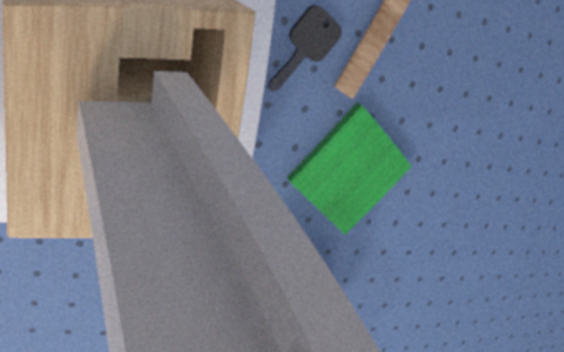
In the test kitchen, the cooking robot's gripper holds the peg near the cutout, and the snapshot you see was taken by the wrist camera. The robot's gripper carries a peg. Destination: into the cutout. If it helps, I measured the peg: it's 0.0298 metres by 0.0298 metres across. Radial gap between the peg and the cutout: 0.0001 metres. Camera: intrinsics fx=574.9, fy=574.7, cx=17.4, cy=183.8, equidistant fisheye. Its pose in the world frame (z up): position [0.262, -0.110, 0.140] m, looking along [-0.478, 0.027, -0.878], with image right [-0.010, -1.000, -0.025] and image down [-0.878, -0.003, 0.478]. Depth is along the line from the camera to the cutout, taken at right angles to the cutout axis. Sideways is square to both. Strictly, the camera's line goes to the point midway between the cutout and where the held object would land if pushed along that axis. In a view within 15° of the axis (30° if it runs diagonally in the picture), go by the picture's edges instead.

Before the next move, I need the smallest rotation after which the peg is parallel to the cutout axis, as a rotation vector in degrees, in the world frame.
[0, 0, 0]

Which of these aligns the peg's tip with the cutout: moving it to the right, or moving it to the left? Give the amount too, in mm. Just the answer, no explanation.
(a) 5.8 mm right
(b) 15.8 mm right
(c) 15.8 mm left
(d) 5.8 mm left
b

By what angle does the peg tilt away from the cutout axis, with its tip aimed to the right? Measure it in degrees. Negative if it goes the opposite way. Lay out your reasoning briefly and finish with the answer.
Tip at x=130, y=120
50 mm back along its center line: x=165, y=213
If it were straight, that would be at x=165, y=213
The difference has a component of 0.0 px to the left
At about 4.82 px/mm, that's 0.0 / 4.82 = 0.0 mm
Its rear end leans asin(0.0 / 50) = 0° that way
So: 0

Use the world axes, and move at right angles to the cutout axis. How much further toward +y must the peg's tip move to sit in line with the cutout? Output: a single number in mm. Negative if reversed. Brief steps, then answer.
Move to the right ≈ 15.8 mm, along [0.52, -0.86, 0.00]
Move away from the viewer ≈ -4.1 mm, along [-0.86, -0.52, 0.00]
y: 15.8 × -0.86 + -4.1 × -0.52 = -11.5 mm
So: -11.5

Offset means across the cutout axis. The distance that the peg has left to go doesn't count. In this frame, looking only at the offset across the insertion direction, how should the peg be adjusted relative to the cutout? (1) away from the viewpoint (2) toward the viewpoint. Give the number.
2

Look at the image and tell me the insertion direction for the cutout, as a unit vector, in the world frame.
[0.00, 0.00, -1.00]
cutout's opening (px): x=169, y=78
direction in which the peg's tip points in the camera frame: [0.02, -0.48, 0.88]
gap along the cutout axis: 4.2 mm
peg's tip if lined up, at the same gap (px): x=173, y=82
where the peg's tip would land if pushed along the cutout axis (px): x=127, y=115
